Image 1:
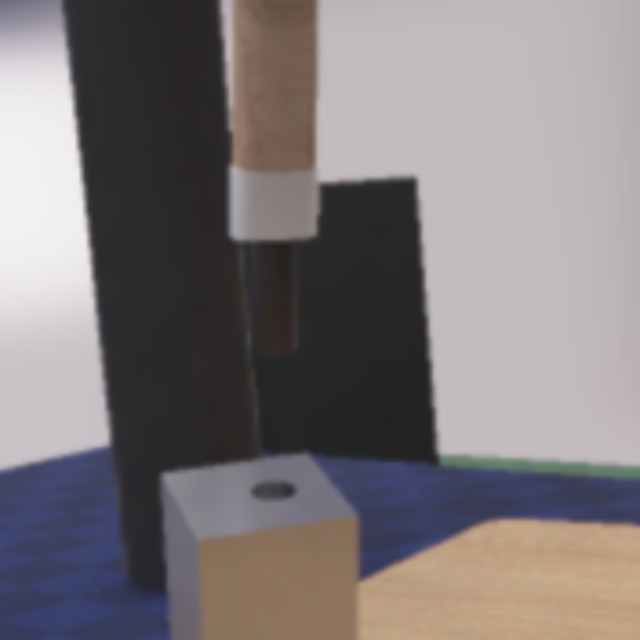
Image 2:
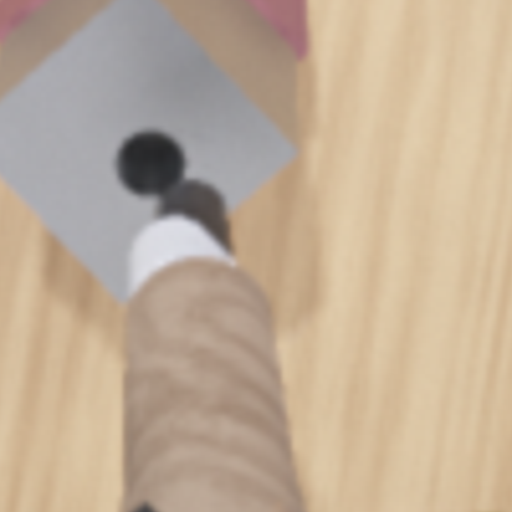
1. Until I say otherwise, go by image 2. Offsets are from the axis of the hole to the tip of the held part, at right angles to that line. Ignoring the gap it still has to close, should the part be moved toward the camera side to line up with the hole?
No
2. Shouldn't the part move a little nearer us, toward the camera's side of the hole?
No
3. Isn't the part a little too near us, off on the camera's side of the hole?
Yes
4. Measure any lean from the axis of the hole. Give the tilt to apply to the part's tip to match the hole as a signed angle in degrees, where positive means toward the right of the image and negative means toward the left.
+3°
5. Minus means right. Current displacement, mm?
-4 mm
